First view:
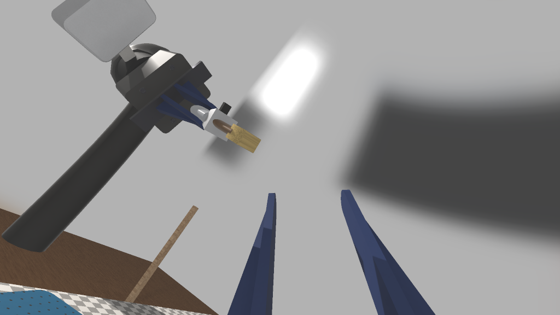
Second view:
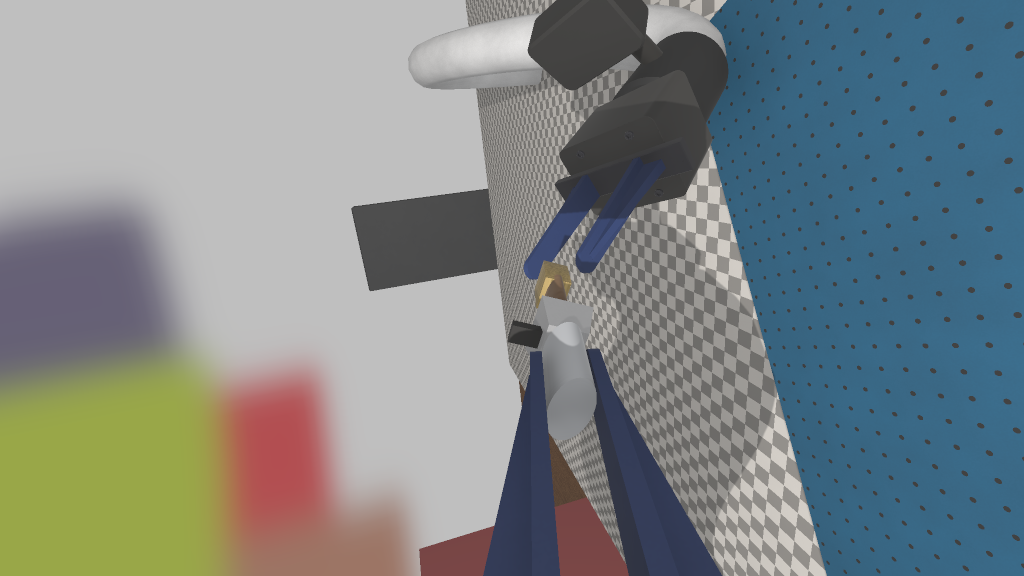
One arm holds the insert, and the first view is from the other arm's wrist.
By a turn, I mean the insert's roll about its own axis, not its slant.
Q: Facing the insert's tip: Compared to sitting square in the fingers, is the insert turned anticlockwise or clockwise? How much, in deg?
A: anticlockwise, 18°
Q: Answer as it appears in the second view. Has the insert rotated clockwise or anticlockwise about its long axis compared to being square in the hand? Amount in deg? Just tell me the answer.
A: clockwise, 18°
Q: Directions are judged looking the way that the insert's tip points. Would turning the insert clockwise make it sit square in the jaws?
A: no
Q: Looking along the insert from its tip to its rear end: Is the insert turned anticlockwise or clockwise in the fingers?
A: anticlockwise
